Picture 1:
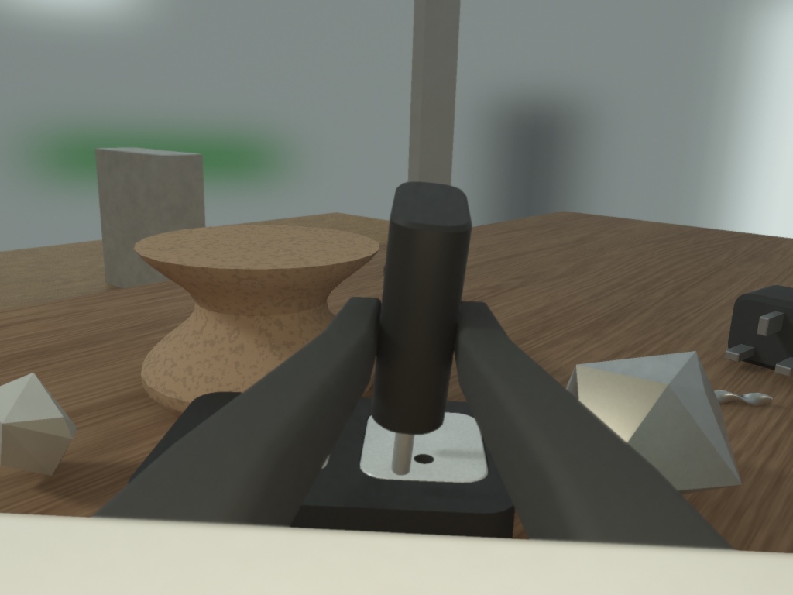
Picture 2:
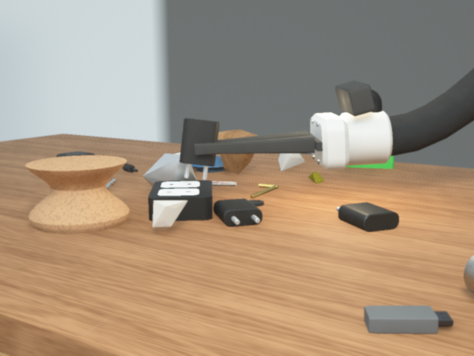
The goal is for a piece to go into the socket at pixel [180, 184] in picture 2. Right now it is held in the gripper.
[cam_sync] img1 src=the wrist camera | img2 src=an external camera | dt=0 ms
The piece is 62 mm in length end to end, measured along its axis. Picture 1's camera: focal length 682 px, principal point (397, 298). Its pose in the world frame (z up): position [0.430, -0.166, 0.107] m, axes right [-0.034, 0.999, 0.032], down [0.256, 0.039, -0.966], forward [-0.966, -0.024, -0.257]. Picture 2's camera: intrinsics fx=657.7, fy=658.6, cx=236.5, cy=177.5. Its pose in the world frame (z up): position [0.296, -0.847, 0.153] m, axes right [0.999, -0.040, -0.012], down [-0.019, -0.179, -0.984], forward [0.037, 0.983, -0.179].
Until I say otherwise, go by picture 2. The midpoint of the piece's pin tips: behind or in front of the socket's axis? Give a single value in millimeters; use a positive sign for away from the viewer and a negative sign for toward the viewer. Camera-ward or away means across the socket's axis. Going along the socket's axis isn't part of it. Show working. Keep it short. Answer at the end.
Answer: Picture 2: bottom at (195, 179), socket at (180, 184)
Picture 1: bottom at (402, 447), socket at (423, 441)
Let g be the gap along the axis, d the offset away from picture 2's camera, and s the offset to the right in picture 2
s ≈ 15.9 mm
In picture 2 it looks 5.0 mm out along the axis: 0.98 g + 0.19 d = 5.0
In picture 1 it looks -5.2 mm across the axis (right is positive): 1.0 d + 0.06 s = -5.2
Solving: g = 6.3 mm, d = -6.2 mm
Answer: -6.2
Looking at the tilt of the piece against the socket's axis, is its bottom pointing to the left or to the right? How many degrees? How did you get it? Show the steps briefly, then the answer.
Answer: Bottom at (195, 179)
50 mm back along its center line: (200, 131)
If it were straight, that would be at (194, 131)
The difference has a component of 6.4 px to the right
At about 0.97 px/mm, that's 6.4 / 0.97 = 6.6 mm
Its top leans asin(6.6 / 50) = 8° that way, so its bottom points to the left
Answer: Left, 8 deg
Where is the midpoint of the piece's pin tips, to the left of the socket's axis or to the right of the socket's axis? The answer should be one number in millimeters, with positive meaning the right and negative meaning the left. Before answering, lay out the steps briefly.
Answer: Bottom at (195, 179), socket at (180, 184)
Gap along the axis ≈ 6.4 mm
Pushed straight in, it lands at (195, 184)
Its miss has a component of 15.1 px to the right
Scale that way ≈ 0.95 px/mm
Offset = 15.1 / 0.95 = 15.9 mm
Answer: 15.9
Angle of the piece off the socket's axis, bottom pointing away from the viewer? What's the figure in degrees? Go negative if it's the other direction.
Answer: -4
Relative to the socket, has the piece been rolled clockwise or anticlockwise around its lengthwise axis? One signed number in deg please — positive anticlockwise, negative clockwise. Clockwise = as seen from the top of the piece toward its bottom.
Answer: 0
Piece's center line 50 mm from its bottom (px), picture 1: (425, 255)
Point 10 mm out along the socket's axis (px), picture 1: (425, 407)
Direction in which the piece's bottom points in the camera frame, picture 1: [-0.10, 0.92, 0.38]
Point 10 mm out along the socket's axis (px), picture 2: (180, 174)
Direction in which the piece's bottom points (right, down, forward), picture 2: [-0.12, 0.99, 0.10]
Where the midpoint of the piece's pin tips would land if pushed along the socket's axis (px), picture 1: (401, 470)
